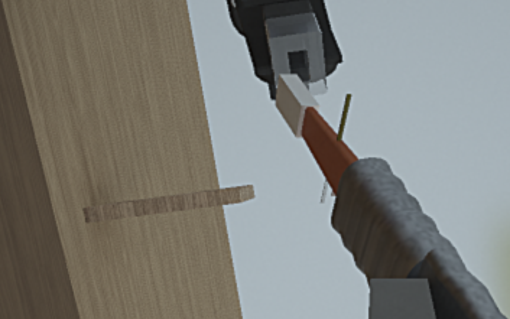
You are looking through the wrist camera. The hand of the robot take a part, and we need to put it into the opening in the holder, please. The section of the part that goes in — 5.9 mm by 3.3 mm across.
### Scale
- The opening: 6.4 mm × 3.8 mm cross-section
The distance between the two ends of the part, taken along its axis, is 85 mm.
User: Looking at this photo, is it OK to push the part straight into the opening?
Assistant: Not yet. Tilt the part's back end 12° left and 5° to the near side, pivoting on its tip. Twist it 17° counterclockwise, as seen from its back end. Shift the part 3.6 mm right and 2.8 mm to the far side. Then guide it straight in.
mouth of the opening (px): [299, 67]
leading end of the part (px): [285, 89]
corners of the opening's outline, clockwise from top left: [287, 52], [306, 49], [310, 81], [292, 83]
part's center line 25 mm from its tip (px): [337, 164]
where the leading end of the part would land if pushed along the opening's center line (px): [278, 58]
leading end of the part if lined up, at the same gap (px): [308, 98]
